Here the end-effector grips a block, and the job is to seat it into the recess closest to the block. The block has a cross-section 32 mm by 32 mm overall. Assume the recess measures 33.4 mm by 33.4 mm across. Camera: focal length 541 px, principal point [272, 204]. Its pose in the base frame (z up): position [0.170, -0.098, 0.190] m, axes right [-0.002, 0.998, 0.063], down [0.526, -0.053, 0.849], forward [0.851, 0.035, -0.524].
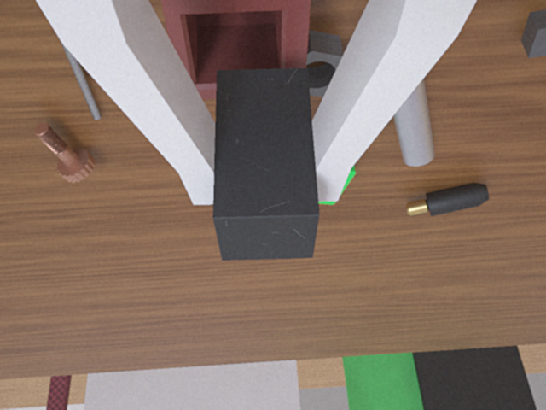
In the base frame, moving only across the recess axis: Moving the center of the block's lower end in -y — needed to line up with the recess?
yes
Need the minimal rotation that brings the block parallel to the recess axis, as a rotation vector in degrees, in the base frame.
[-2, -3, 0]
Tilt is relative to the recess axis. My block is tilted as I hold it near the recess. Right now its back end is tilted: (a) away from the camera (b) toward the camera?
a
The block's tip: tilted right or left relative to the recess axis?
right
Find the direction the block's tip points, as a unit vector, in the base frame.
[-0.05, 0.03, -1.00]
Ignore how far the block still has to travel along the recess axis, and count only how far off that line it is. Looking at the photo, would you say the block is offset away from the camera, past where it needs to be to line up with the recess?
Yes
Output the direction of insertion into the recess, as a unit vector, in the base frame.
[0.00, 0.00, -1.00]
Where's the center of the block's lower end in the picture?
[263, 98]
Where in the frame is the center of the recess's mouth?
[236, 52]
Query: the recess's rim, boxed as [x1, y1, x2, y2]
[184, 13, 282, 87]
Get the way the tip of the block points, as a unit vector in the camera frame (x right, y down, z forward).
[-0.03, -0.87, 0.49]
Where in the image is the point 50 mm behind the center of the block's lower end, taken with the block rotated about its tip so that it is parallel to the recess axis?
[271, 212]
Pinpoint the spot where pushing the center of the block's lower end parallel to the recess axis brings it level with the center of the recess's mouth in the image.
[261, 75]
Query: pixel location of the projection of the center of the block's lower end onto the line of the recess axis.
[237, 76]
